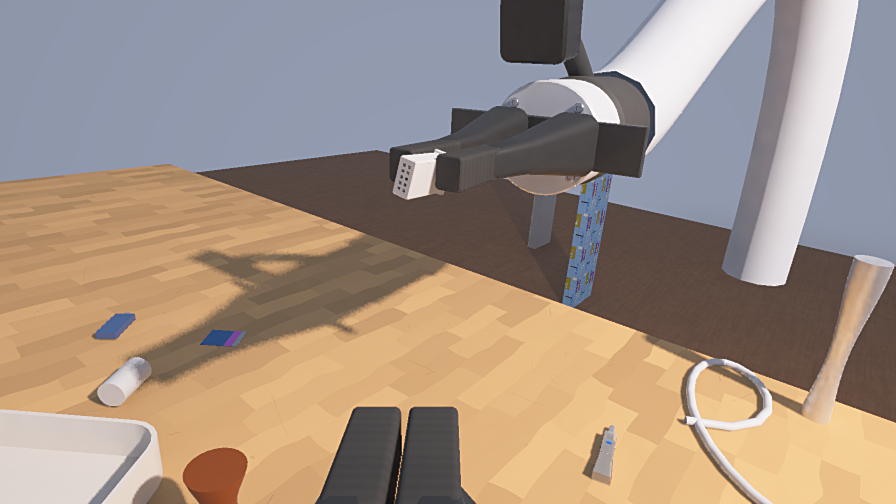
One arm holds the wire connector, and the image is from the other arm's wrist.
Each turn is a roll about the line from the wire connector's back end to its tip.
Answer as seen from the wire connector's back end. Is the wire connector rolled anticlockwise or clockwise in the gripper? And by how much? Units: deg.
Anticlockwise, 12°
